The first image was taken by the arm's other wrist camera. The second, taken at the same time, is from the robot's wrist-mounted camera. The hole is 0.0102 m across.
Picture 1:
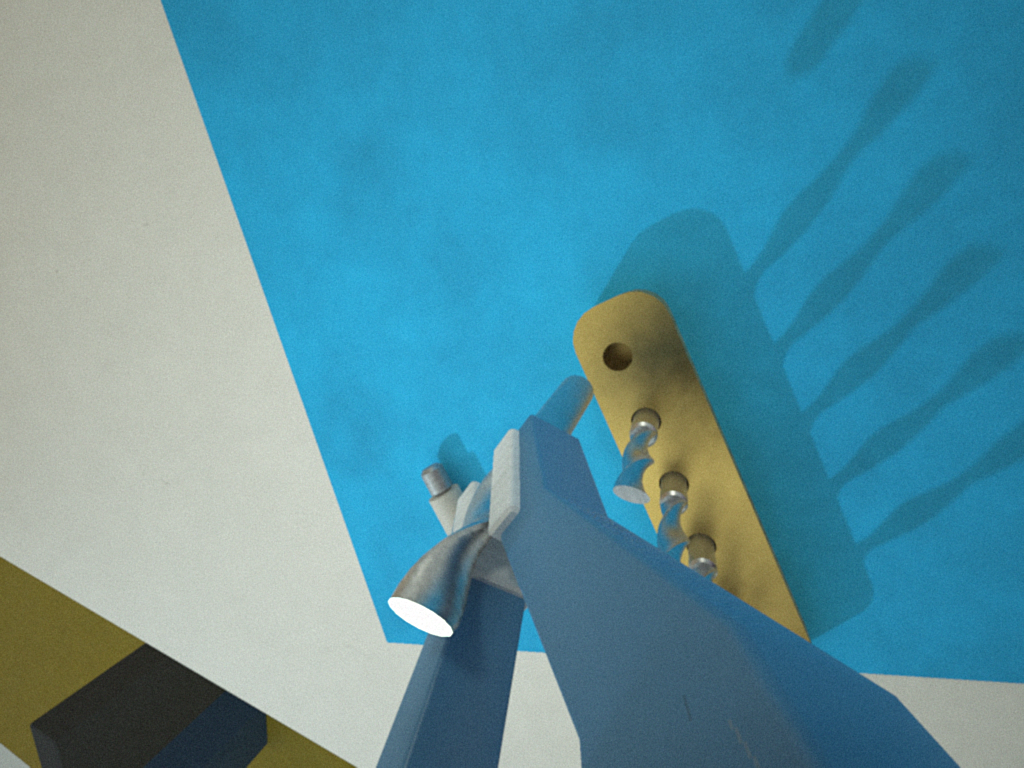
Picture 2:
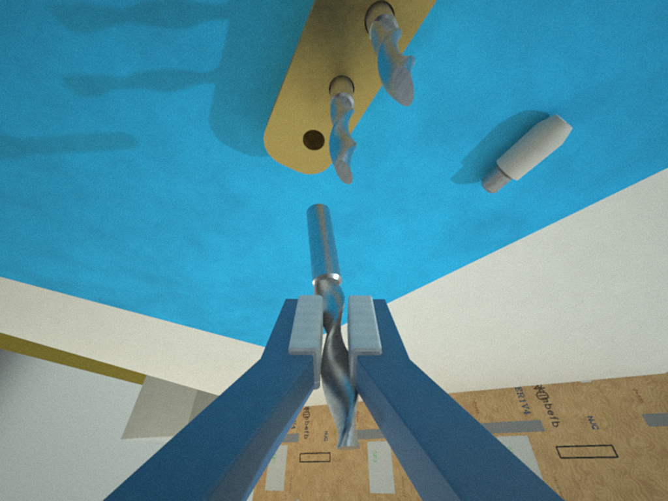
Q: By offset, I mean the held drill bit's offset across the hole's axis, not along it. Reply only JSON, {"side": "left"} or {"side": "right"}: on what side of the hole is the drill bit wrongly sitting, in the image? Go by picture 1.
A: {"side": "left"}
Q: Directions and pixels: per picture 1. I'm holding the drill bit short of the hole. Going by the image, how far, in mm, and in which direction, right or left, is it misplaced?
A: 5 mm, left
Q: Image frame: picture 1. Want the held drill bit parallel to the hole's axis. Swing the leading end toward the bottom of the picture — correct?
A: Yes
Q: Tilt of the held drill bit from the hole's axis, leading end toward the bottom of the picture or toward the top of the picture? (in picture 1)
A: Up
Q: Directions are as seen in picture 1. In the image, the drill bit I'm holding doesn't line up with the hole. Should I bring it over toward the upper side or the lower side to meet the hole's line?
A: upper
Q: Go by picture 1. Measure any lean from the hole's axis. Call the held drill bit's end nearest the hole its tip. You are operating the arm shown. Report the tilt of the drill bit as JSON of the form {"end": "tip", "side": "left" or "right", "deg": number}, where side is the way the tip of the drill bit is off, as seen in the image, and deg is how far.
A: {"end": "tip", "side": "right", "deg": 3}
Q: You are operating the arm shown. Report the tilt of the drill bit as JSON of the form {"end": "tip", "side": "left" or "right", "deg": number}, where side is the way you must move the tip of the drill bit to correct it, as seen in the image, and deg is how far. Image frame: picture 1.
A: {"end": "tip", "side": "left", "deg": 3}
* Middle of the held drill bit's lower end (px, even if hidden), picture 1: [577, 389]
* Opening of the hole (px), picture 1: [617, 356]
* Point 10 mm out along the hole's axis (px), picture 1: [613, 362]
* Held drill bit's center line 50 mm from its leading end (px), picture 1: [498, 503]
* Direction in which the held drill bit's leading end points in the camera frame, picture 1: [0.38, -0.35, 0.85]
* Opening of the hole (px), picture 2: [313, 140]
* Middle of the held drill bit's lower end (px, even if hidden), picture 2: [318, 211]
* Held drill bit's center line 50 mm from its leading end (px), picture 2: [335, 341]
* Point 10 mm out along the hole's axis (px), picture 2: [312, 152]
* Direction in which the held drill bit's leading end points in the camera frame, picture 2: [-0.12, -0.75, 0.65]
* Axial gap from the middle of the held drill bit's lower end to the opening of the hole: 43 mm
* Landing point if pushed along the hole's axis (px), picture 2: [321, 147]
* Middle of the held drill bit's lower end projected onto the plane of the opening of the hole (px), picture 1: [603, 358]
